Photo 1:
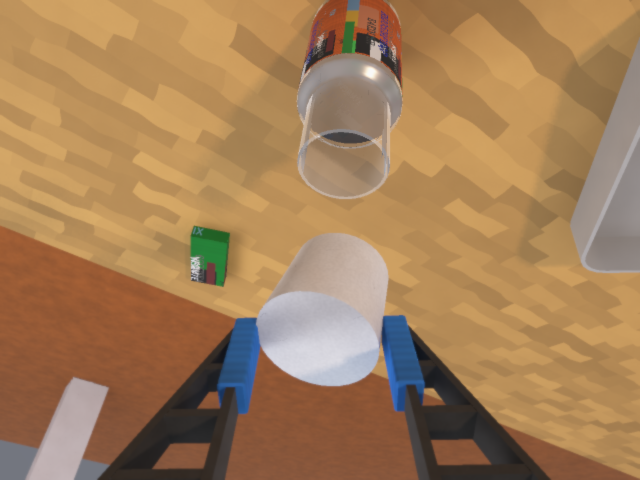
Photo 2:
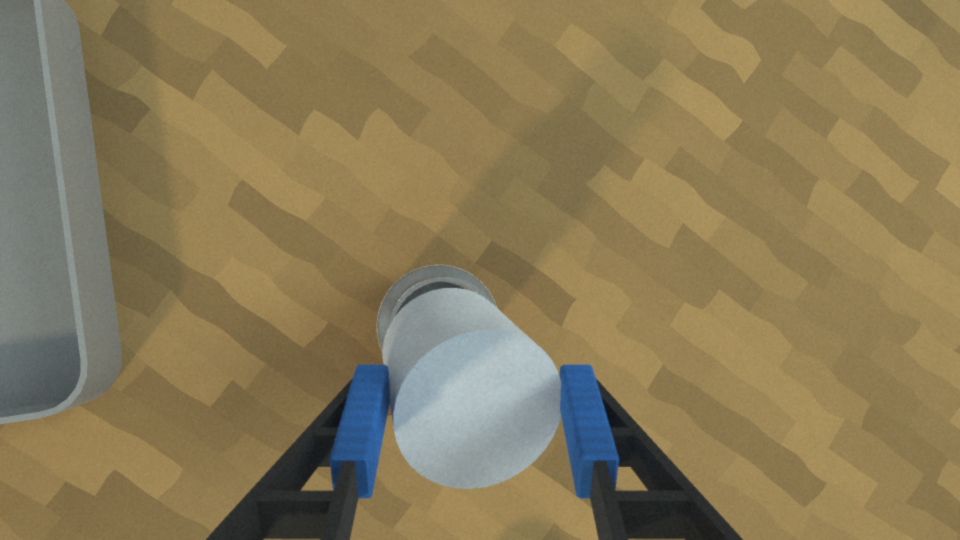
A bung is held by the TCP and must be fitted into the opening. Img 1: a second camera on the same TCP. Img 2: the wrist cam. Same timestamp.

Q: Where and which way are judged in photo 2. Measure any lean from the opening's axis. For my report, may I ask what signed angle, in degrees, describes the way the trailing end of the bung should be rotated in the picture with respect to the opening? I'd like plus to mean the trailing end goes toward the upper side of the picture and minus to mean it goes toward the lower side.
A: +18°

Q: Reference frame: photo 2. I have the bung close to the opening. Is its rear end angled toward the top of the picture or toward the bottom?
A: Bottom

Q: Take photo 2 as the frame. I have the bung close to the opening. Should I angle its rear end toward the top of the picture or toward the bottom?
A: Top

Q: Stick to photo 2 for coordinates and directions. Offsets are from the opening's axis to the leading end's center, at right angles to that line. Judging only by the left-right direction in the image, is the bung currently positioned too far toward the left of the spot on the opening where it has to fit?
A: Yes

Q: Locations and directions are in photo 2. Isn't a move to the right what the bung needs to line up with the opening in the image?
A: Yes

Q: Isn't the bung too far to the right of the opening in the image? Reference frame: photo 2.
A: No

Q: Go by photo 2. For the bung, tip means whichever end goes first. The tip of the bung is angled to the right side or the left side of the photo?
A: It is angled to the left side.
